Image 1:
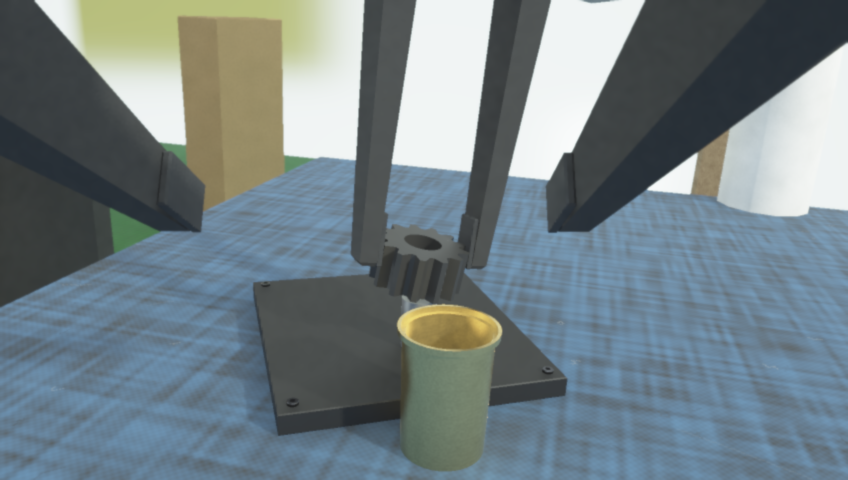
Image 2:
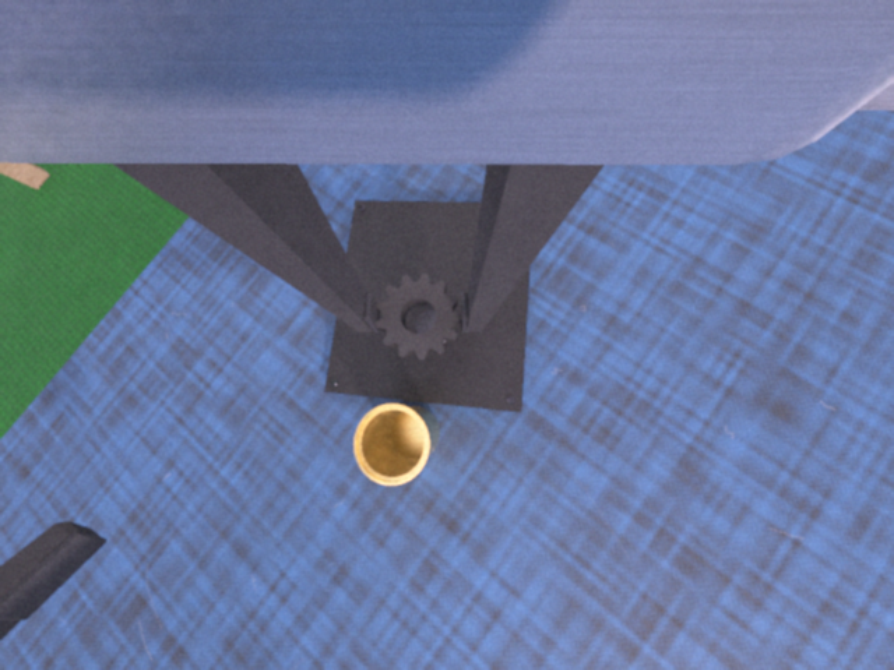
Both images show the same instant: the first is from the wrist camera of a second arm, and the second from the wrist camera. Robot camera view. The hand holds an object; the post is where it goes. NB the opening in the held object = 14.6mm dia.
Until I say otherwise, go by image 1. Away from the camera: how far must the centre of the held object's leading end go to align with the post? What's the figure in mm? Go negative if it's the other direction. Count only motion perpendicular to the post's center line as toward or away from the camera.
+0.9
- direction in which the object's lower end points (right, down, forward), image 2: [0.00, 0.08, 1.00]
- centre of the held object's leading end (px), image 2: (421, 321)
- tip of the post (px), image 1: (419, 297)
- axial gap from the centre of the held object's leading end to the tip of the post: 6.7 mm

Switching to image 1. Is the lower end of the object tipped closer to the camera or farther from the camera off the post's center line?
farther

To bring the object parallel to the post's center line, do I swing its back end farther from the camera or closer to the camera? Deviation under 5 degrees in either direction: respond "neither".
neither
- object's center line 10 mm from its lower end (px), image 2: (419, 318)
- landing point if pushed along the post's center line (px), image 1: (413, 297)
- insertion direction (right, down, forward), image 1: [-0.05, 0.95, 0.32]
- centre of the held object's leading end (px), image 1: (414, 281)
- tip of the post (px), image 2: (429, 324)
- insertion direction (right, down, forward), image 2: [0.13, 0.18, 0.97]
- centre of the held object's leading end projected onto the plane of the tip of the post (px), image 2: (424, 324)

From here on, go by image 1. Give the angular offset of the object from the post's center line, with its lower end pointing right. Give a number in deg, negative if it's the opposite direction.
-9

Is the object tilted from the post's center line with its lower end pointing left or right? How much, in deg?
9 degrees left
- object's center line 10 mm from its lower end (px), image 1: (419, 258)
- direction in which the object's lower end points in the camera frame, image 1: [-0.21, 0.91, 0.35]
